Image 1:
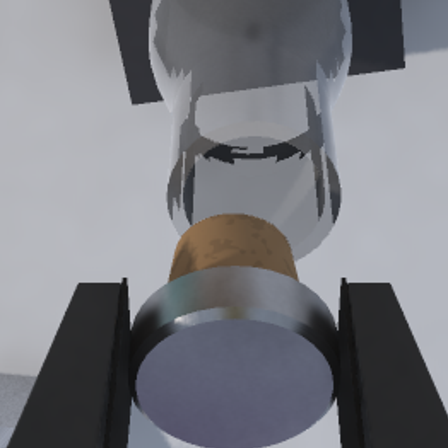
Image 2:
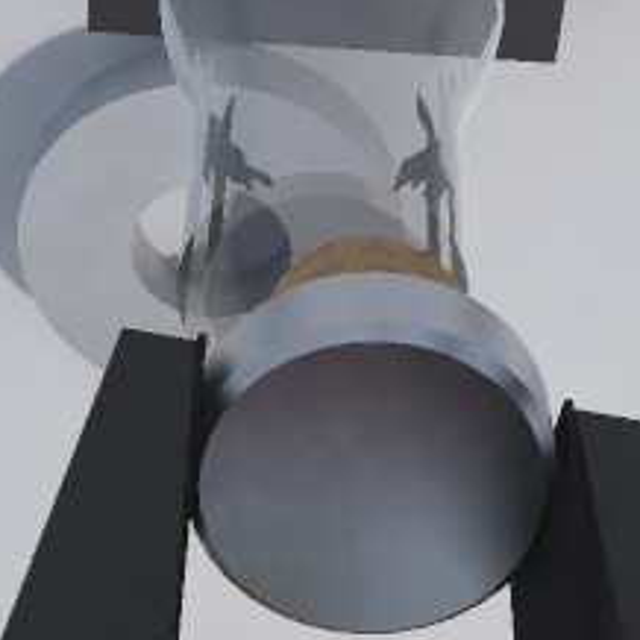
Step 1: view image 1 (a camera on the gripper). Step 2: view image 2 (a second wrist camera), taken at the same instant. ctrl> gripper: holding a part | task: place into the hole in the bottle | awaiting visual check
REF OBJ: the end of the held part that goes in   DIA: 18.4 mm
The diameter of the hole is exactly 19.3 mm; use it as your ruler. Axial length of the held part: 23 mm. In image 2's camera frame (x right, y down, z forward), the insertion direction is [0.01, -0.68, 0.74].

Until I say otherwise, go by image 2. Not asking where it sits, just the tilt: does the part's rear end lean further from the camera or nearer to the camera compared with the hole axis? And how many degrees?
nearer, 8 deg

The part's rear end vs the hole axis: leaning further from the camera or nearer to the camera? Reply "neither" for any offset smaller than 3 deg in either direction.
nearer

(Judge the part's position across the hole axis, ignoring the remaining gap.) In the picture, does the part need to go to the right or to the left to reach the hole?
It needs to go to the left.

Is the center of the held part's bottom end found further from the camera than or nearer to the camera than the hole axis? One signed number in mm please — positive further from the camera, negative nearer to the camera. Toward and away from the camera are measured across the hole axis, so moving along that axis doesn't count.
-3

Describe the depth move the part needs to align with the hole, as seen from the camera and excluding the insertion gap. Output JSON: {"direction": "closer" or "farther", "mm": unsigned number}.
{"direction": "farther", "mm": 3}
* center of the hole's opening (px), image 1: (253, 199)
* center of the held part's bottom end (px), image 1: (233, 258)
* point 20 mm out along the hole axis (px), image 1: (256, 284)
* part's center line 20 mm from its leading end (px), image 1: (234, 369)
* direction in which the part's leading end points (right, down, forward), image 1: [-0.01, -0.74, 0.67]
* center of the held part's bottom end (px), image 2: (366, 327)
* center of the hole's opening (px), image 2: (322, 296)
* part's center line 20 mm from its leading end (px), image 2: (371, 467)
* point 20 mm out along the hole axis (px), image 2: (316, 456)
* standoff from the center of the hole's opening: 8 mm
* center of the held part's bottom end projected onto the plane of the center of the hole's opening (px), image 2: (367, 263)
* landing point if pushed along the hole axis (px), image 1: (233, 223)
